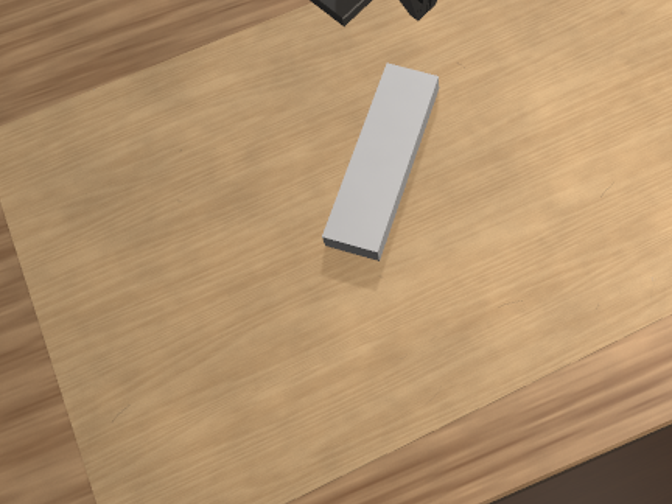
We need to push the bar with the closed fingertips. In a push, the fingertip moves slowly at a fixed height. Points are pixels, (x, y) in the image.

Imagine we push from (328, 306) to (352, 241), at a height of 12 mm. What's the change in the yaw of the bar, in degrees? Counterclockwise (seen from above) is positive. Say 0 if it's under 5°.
0
